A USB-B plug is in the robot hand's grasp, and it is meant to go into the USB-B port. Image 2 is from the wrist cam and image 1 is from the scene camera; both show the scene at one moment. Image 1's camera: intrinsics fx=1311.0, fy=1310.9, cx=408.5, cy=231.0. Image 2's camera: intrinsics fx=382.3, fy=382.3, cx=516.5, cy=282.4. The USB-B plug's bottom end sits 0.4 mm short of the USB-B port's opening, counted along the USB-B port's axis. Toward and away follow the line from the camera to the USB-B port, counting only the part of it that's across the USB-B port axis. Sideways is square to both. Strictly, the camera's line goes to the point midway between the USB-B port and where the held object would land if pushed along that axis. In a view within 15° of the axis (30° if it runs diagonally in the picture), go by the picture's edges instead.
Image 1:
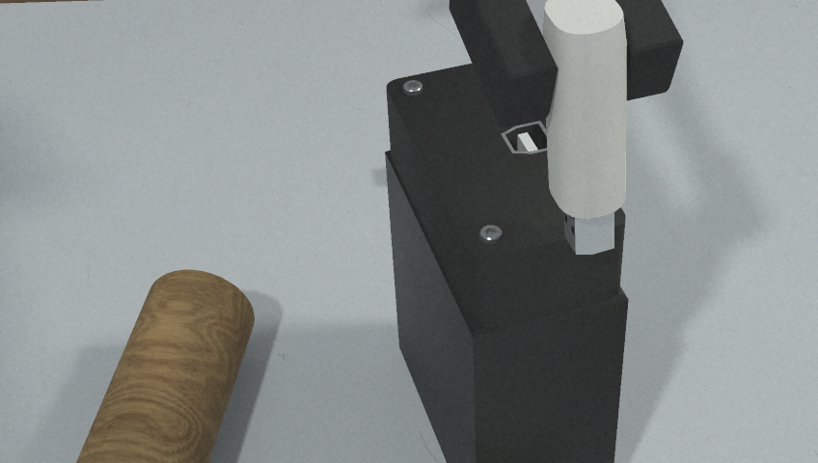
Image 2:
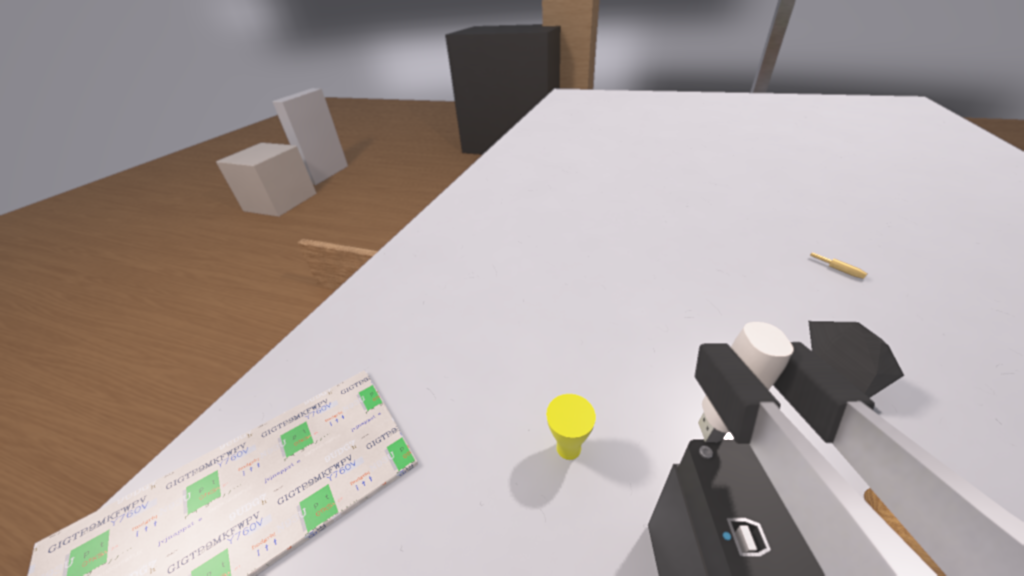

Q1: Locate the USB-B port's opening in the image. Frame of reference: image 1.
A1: [527, 139]

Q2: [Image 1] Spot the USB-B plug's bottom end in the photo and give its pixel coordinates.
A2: [588, 241]

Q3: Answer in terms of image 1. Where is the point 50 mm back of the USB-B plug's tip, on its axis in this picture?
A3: [583, 19]

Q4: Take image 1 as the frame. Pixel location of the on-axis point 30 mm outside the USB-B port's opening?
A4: [529, 16]

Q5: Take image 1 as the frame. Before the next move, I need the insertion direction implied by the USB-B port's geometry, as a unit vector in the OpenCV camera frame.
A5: [0.05, 0.75, 0.66]

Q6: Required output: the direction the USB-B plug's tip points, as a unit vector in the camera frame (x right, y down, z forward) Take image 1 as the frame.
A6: [0.11, 0.73, 0.67]

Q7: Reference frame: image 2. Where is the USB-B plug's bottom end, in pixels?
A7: [710, 432]

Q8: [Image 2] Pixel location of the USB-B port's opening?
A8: [749, 536]

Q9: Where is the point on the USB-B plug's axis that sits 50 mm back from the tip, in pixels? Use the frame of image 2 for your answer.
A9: [765, 342]

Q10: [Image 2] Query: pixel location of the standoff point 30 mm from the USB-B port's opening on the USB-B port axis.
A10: [786, 494]

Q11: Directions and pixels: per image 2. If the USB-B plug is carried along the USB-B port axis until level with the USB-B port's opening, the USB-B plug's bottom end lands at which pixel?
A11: [710, 433]

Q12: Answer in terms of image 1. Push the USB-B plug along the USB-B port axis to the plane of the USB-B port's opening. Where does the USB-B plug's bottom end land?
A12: [588, 242]

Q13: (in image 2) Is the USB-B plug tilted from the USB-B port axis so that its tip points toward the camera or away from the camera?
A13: toward

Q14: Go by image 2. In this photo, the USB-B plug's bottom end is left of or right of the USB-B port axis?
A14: left

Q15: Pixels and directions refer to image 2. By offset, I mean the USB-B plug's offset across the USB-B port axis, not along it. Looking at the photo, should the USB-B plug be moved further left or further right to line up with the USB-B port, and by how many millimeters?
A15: Further right, 24.3 mm

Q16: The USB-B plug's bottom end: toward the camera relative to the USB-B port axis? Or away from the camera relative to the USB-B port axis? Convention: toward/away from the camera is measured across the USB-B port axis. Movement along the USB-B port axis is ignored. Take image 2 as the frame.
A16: away

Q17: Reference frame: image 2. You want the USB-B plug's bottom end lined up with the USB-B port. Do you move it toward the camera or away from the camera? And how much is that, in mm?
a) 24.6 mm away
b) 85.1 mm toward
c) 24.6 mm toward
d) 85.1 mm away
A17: c

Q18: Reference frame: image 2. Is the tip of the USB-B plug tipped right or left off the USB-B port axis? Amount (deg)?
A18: left, 2°

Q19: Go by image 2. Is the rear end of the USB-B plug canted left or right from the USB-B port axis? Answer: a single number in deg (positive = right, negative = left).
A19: +2

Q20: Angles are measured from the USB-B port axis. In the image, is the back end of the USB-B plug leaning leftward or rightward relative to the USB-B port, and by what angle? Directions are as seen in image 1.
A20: Leftward, 3°

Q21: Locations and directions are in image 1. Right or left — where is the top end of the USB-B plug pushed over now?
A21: It is pushed over to the left.

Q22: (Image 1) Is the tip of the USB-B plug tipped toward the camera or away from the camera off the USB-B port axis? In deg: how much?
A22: away, 2°

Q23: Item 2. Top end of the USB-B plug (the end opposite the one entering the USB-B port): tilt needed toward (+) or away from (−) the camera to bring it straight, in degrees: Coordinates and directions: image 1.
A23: -2°

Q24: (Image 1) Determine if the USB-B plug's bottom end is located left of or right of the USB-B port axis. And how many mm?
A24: right, 12.7 mm

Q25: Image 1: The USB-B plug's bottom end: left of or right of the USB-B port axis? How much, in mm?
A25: right, 12.7 mm
